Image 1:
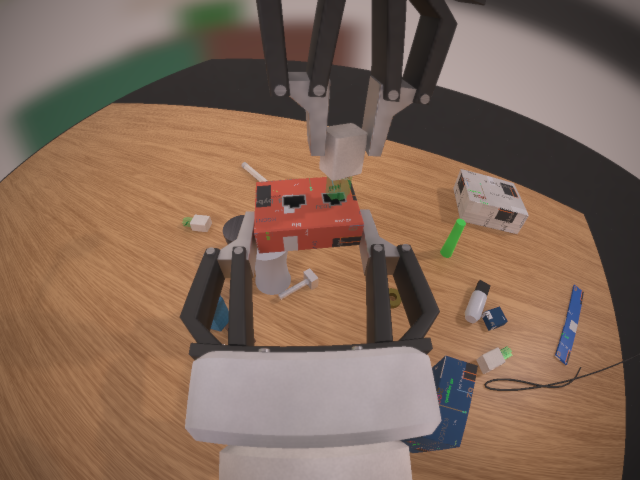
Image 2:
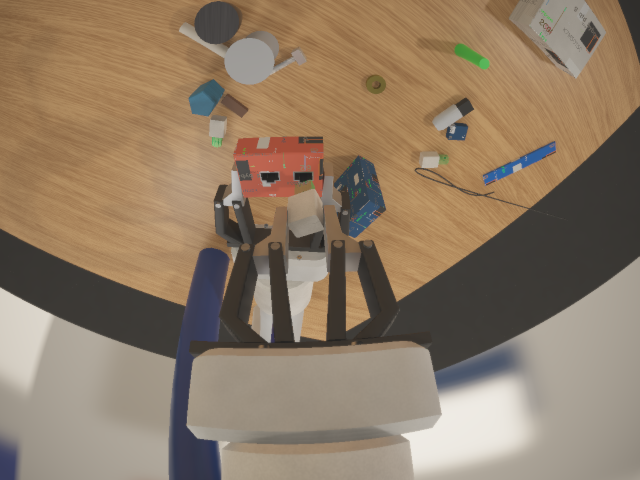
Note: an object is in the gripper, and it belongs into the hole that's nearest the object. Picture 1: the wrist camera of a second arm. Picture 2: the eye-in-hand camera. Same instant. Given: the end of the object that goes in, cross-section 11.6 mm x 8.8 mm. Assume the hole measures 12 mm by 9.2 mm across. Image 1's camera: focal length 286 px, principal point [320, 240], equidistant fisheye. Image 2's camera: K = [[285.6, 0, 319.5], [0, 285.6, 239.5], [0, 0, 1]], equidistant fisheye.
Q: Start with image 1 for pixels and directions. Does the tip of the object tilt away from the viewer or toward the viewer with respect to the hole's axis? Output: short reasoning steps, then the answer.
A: Tip at [337, 193]
30 mm back along its center line: [343, 145]
If it were straight, that would be at [341, 148]
The difference has a component of 3.5 px away from the viewer
At about 1.11 px/mm, that's 3.5 / 1.11 = 3.2 mm
Its back end leans asin(3.2 / 30) = 6° that way, so its tip points toward the viewer
Final answer: toward

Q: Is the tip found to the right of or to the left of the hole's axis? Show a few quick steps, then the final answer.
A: Tip at [337, 193], hole at [334, 197]
Gap along the axis ≈ 5.7 mm
Pushed straight in, it lands at [336, 201]
Its miss has a component of 3.1 px to the right
Scale that way ≈ 1.77 px/mm
Offset = 3.1 / 1.77 = 1.8 mm
Final answer: right

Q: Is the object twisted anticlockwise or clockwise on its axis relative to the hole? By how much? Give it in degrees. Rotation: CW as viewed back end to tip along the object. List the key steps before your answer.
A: Across its tip, its midline runs from [328, 196] to [346, 191]
Matched to the hole, that would run from [327, 194] to [347, 193]
So it's rolled about 22° anticlockwise
Final answer: 22° anticlockwise

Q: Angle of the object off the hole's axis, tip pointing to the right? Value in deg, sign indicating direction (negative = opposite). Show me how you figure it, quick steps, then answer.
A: Tip at [337, 193]
30 mm back along its center line: [343, 145]
If it were straight, that would be at [341, 148]
The difference has a component of 1.5 px to the right
At about 2.08 px/mm, that's 1.5 / 2.08 = 0.7 mm
Its back end leans asin(0.7 / 30) = 1° that way, so its tip points to the left
Final answer: -1

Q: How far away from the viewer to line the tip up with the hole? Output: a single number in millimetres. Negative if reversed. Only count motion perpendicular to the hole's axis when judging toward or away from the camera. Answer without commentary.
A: 2.8

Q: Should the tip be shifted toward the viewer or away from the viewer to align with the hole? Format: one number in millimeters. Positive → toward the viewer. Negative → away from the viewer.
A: -2.8
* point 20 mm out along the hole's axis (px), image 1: [336, 170]
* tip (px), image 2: [304, 185]
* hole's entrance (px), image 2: [303, 176]
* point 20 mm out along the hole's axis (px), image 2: [302, 197]
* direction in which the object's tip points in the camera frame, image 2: [-0.06, -0.76, 0.65]
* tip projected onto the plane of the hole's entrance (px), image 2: [305, 179]
